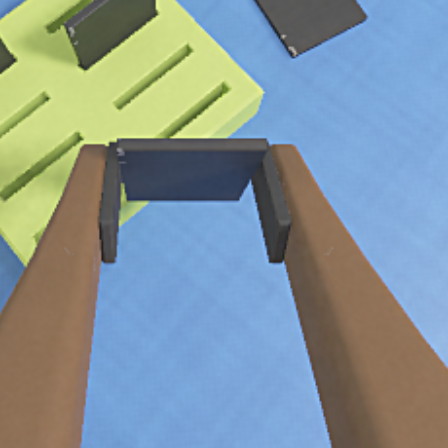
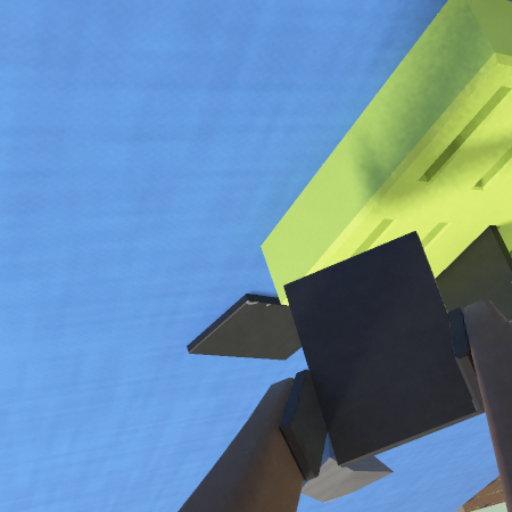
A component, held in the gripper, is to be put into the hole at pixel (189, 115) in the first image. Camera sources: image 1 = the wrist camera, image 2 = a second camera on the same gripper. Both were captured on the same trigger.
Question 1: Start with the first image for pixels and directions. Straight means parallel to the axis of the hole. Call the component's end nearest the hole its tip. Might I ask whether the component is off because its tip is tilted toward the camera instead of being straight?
Yes

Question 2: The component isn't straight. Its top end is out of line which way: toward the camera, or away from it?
away

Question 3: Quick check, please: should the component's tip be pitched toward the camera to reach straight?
No

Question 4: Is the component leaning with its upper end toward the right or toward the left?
Its upper end is leaning toward the right.

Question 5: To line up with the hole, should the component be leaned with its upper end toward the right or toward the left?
Its upper end should be leaned toward the left.

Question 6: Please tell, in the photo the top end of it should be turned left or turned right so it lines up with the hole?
left

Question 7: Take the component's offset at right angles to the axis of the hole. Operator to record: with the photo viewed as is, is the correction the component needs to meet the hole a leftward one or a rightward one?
Rightward

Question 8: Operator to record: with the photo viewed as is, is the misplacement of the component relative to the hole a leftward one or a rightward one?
Leftward

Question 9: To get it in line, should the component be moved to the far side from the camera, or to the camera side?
To the far side from the camera, 23.4 mm.

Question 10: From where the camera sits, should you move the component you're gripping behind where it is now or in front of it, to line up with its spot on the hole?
Behind

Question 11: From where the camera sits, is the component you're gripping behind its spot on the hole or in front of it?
In front

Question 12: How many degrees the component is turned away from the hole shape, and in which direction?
40° clockwise

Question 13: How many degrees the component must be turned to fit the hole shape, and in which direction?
40° counterclockwise
